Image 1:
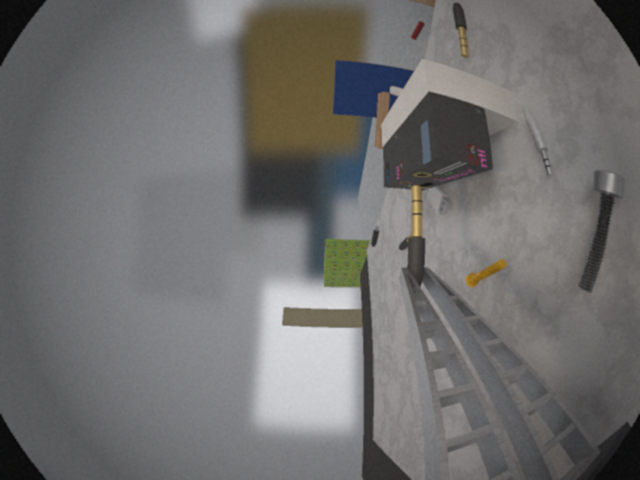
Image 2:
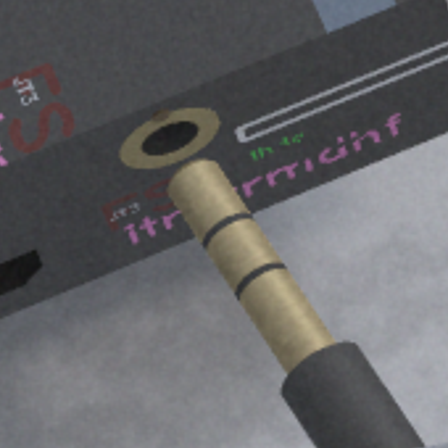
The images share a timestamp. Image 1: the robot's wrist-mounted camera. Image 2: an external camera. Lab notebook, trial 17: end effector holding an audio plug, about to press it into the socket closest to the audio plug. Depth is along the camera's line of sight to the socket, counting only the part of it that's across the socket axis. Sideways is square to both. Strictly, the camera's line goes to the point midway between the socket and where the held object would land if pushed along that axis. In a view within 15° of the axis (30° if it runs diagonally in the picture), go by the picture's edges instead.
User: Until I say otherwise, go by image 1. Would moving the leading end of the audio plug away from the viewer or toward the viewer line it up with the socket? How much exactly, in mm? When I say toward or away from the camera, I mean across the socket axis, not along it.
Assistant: away, 2 mm
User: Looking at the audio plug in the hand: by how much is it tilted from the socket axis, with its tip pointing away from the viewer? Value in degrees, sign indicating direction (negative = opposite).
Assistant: 9
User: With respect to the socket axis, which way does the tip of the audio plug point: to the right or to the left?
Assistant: left
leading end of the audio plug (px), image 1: (416, 186)
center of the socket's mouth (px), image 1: (422, 174)
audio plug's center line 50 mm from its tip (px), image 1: (415, 274)
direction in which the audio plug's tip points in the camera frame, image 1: [0.06, -0.99, 0.08]
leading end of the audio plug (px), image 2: (188, 173)
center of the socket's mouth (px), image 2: (169, 138)
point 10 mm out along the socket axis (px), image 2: (200, 209)
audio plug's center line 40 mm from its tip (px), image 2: (366, 440)
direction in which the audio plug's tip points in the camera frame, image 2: [-0.58, -0.70, 0.41]
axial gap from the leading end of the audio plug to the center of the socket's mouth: 7 mm
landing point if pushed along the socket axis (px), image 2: (166, 120)
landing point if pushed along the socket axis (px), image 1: (416, 174)
